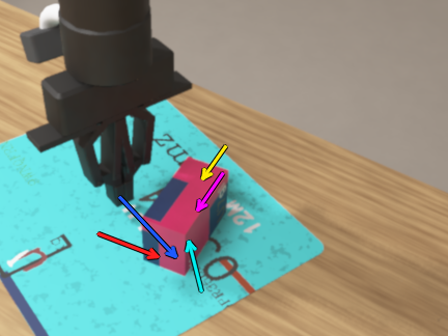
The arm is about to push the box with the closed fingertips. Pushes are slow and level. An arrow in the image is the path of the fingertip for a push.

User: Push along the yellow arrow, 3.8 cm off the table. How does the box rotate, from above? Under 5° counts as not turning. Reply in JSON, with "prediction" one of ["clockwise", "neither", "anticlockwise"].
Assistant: {"prediction": "neither"}

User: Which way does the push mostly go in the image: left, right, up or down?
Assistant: down

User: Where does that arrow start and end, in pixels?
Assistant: From [225, 146] to [203, 178]
